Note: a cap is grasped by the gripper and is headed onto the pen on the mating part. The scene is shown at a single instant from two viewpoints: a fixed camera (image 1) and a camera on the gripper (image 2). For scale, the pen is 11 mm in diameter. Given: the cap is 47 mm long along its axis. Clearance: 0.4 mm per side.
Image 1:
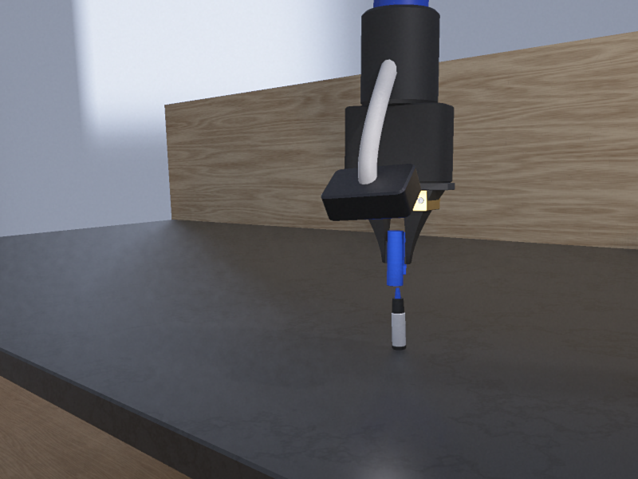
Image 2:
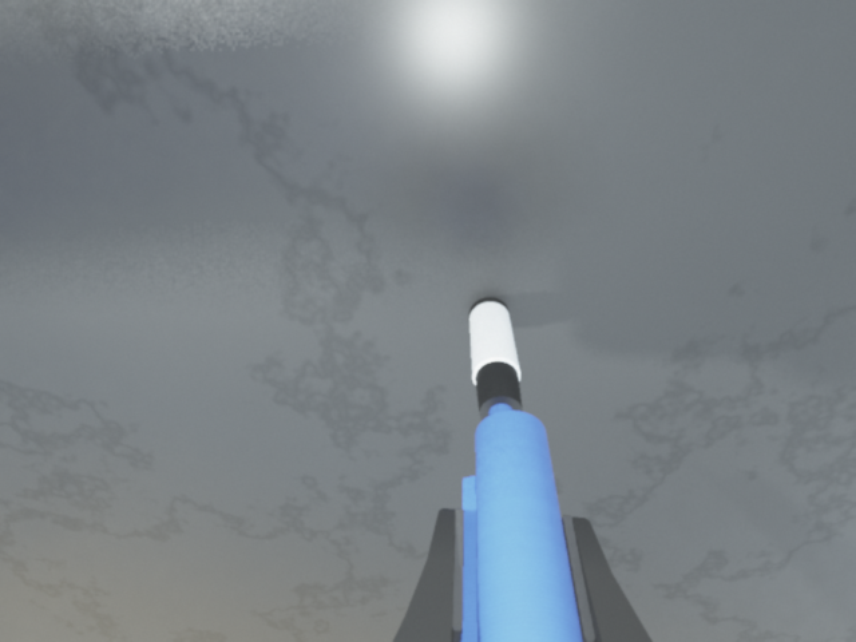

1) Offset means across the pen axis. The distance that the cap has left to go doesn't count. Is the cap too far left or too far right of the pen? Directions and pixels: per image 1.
left
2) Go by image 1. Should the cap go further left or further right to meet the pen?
right
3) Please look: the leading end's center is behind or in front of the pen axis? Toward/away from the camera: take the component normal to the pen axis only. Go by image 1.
in front
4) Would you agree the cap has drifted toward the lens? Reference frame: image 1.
Yes
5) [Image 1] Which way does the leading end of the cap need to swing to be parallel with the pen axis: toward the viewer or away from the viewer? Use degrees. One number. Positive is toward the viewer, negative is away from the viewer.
-2
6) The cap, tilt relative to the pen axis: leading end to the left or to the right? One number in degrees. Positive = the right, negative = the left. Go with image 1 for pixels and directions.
-2
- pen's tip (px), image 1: (397, 288)
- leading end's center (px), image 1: (394, 285)
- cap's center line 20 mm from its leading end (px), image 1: (395, 262)
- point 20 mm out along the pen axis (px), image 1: (397, 265)
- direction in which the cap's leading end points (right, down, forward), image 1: [0.00, 1.00, 0.10]
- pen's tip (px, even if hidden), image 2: (504, 440)
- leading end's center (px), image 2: (510, 435)
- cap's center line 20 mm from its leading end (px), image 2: (518, 524)
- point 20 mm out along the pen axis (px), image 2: (514, 522)
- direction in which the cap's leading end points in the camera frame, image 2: [0.07, -0.55, 0.83]
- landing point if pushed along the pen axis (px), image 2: (508, 422)
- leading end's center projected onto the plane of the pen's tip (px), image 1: (395, 289)
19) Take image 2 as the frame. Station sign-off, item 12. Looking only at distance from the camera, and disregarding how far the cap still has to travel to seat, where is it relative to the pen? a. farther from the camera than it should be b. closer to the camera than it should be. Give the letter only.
b
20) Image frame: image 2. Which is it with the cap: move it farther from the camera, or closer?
Move it farther from the camera, 5.0 mm.
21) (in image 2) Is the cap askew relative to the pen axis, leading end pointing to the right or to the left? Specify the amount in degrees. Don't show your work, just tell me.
2° right
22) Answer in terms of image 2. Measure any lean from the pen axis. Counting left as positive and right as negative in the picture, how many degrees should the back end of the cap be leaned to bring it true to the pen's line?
-2°
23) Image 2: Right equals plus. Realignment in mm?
-1.4 mm
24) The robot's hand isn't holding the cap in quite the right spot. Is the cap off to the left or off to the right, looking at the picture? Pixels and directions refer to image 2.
It's off to the right.
